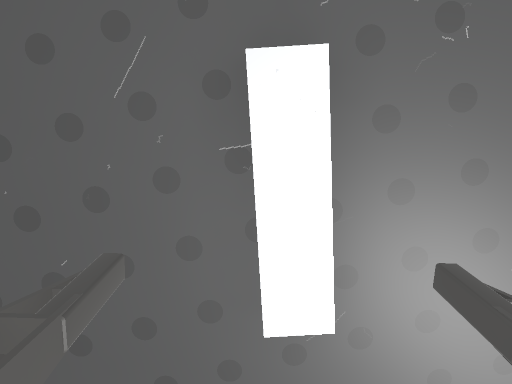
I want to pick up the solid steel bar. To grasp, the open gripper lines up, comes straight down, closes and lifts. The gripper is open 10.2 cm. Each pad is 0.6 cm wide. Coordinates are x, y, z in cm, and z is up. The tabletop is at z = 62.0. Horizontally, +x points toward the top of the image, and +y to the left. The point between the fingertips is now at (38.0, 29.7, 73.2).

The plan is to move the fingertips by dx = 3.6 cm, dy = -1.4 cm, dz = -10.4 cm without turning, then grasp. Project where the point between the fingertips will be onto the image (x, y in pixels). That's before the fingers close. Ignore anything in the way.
(293, 141)

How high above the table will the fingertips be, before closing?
0.9 cm

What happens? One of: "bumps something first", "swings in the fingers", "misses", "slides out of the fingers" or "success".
swings in the fingers

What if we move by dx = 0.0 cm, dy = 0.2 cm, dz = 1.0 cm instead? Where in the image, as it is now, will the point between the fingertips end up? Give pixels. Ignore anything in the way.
(274, 285)
